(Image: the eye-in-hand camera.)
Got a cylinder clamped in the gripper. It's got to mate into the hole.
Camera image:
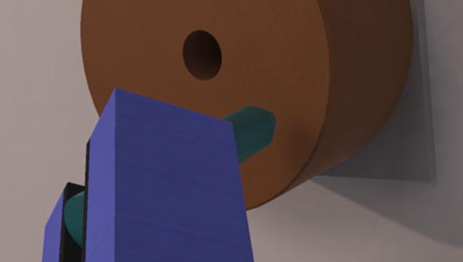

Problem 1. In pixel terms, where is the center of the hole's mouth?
(201, 55)
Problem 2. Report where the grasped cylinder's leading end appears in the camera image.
(267, 119)
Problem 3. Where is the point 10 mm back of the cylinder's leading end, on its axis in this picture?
(242, 134)
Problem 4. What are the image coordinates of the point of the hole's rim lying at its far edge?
(184, 62)
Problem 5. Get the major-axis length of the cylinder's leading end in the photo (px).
20 px
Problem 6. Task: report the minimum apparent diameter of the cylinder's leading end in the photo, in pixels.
16 px
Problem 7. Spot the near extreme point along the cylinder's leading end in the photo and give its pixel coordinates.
(275, 117)
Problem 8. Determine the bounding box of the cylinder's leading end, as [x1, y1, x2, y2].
[258, 110, 276, 129]
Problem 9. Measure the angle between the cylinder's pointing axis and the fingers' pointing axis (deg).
45°
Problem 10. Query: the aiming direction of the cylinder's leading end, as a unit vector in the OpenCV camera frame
[0.62, -0.35, 0.70]
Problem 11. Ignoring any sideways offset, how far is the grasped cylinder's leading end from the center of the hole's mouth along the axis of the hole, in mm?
9.4 mm
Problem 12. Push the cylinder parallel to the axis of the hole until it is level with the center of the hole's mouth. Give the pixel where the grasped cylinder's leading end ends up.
(290, 109)
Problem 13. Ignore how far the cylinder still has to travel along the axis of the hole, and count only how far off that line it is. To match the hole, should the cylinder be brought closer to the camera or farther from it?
Farther
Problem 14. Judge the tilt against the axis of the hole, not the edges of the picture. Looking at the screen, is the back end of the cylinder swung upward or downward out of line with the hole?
downward
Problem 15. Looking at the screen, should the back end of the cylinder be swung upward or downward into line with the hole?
upward
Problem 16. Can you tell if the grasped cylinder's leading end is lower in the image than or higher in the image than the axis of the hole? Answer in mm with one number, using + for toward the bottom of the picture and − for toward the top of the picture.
+18.8
